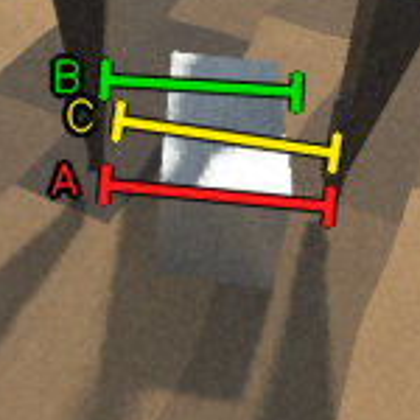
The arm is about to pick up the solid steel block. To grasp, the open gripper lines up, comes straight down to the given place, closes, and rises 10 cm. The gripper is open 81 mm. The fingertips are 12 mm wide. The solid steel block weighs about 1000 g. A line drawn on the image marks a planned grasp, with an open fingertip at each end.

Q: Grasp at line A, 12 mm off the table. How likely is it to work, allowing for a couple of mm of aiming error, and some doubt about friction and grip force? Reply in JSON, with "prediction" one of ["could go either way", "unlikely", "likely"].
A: {"prediction": "likely"}
